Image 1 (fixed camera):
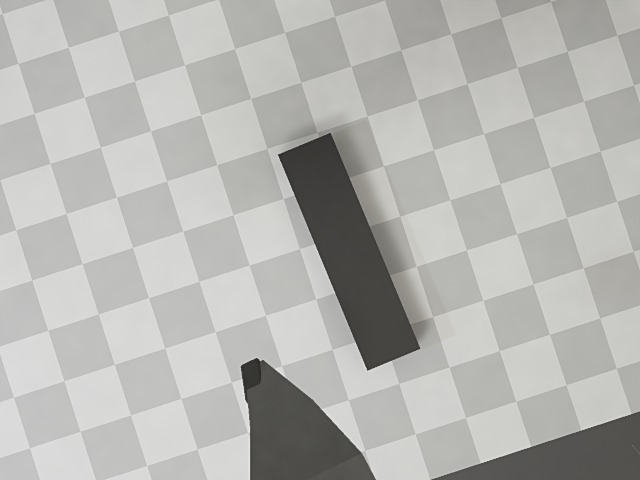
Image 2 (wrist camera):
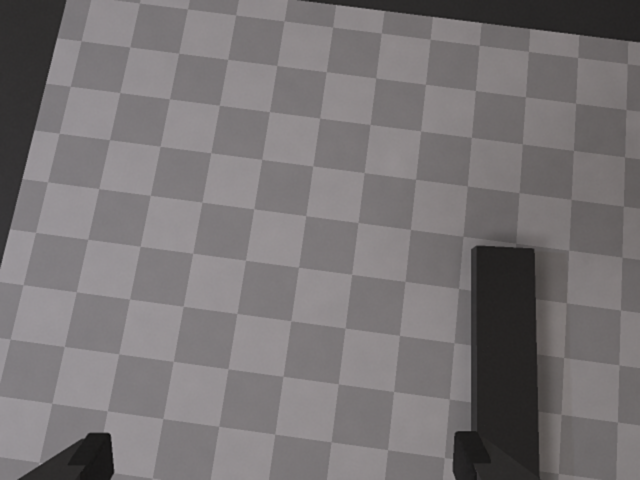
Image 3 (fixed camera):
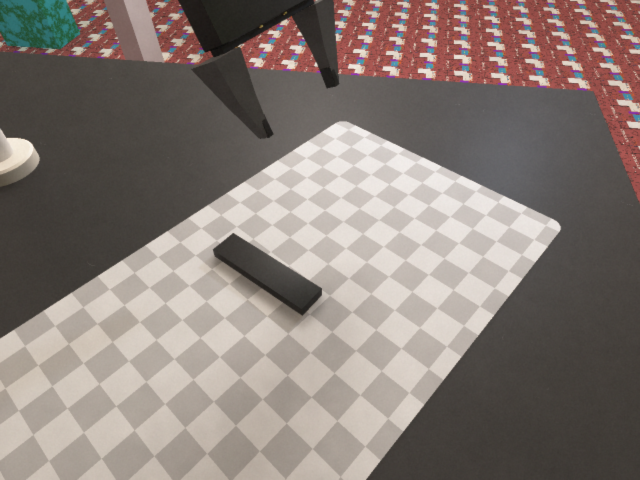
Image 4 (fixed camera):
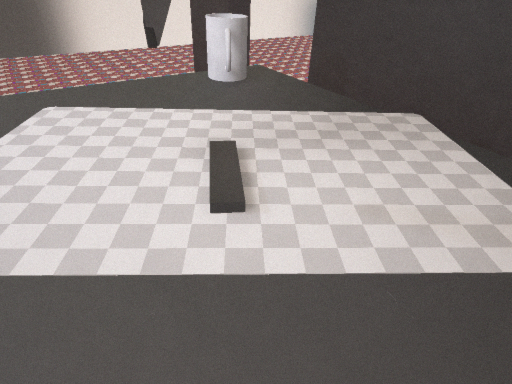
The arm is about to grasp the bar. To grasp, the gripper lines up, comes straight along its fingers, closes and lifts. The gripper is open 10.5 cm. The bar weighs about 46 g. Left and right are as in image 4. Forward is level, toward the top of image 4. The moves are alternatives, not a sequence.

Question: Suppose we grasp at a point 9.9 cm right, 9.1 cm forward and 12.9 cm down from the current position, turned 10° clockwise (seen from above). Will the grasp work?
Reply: Yes.

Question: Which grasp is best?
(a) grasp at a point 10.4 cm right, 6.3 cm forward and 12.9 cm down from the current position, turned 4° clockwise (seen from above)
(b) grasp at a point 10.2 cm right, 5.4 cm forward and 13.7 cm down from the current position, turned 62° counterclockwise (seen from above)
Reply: (a)

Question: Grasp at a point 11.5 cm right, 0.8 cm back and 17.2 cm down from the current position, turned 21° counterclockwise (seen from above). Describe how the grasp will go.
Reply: A finger hits the table on the way in.

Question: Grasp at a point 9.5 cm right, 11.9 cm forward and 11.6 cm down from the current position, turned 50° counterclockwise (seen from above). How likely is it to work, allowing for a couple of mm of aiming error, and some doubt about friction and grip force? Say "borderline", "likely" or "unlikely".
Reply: unlikely

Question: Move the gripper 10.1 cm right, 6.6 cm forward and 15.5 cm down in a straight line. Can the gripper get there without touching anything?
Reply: No

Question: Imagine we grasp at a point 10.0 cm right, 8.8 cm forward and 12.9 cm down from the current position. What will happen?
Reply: It's held firmly, and lifts cleanly.

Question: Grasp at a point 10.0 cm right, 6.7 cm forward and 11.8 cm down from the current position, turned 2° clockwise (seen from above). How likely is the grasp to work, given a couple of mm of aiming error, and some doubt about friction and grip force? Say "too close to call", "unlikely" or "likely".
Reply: unlikely

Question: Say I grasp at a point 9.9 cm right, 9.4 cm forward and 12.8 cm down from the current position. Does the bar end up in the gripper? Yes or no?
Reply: Yes

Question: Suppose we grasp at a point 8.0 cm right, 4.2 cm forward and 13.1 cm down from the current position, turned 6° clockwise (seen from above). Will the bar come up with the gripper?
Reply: Yes

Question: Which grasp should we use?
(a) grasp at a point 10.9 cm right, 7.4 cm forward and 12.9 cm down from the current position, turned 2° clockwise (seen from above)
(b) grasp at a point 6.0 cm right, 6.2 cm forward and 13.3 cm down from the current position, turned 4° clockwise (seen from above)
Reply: (a)
